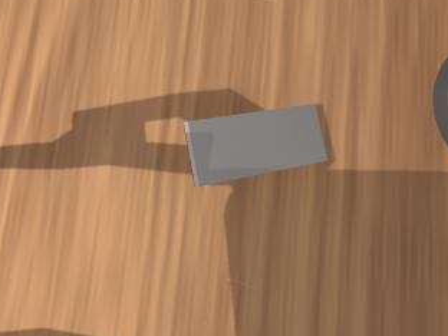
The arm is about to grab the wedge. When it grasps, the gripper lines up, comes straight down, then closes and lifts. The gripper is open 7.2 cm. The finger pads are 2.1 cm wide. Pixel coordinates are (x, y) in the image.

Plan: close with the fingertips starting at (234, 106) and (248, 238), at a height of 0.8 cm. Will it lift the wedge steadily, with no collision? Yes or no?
Yes
